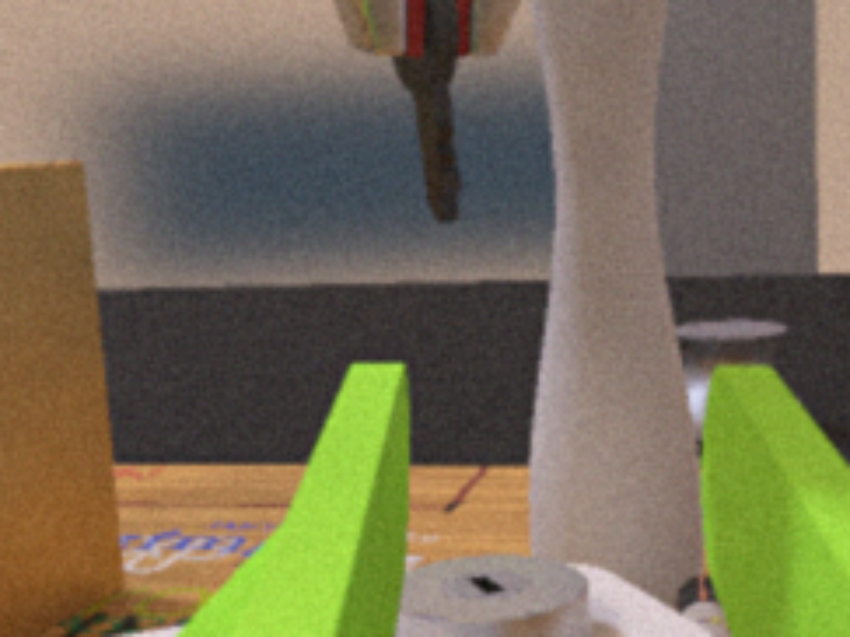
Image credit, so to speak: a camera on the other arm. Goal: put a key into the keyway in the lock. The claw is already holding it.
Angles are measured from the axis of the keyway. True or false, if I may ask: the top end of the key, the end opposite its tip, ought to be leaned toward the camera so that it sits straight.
True
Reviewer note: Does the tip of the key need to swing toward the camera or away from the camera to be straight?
The tip needs to swing 6.8° away from the camera.
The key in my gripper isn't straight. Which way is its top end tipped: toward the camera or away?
Away from the camera.
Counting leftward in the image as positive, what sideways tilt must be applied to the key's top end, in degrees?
-5.0°
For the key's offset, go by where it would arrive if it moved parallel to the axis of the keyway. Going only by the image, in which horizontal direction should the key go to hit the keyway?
Rightward
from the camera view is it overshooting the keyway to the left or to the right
to the left
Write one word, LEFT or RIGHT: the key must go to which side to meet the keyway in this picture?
RIGHT
